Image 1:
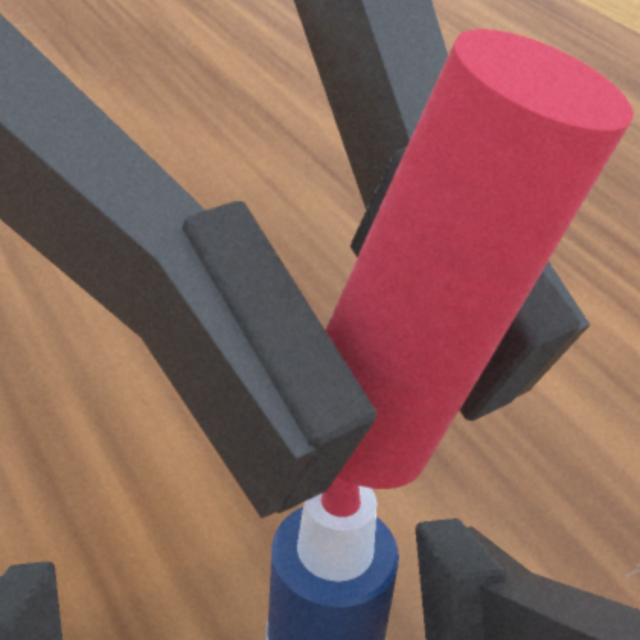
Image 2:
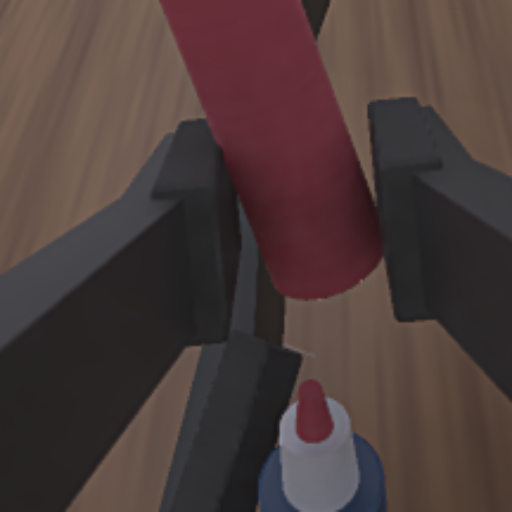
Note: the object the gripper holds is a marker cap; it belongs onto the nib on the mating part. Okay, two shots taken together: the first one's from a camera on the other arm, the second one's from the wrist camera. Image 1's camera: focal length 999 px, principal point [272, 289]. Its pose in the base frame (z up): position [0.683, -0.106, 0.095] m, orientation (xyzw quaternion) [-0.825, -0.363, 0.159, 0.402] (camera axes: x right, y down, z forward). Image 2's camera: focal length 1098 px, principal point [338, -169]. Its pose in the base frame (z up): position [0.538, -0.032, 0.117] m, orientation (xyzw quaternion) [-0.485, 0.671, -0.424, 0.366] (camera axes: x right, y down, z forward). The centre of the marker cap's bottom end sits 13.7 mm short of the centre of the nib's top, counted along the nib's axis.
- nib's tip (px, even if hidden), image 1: [344, 467]
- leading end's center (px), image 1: [358, 433]
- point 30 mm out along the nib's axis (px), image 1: [368, 259]
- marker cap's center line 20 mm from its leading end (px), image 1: [436, 283]
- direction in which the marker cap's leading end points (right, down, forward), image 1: [-0.30, 0.75, 0.59]
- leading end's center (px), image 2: [330, 258]
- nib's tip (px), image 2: [310, 389]
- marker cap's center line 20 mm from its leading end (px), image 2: [275, 116]
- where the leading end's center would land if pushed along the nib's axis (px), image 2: [339, 343]
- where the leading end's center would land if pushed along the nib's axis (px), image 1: [348, 519]
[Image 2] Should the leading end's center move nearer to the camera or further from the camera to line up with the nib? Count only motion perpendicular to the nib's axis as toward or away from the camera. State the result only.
nearer
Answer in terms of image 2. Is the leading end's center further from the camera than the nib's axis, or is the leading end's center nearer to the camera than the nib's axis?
further
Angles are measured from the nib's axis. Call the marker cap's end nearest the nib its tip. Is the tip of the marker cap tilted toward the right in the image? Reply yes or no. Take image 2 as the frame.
yes
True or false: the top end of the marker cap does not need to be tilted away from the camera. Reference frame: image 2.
True
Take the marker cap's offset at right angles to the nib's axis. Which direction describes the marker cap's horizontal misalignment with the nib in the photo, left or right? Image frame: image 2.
Right
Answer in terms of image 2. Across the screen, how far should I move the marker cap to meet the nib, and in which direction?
4 mm to the left
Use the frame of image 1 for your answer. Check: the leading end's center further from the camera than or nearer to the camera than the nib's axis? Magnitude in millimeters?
7 mm nearer
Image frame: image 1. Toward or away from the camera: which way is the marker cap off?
Toward the camera
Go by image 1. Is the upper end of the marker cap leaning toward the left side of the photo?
No
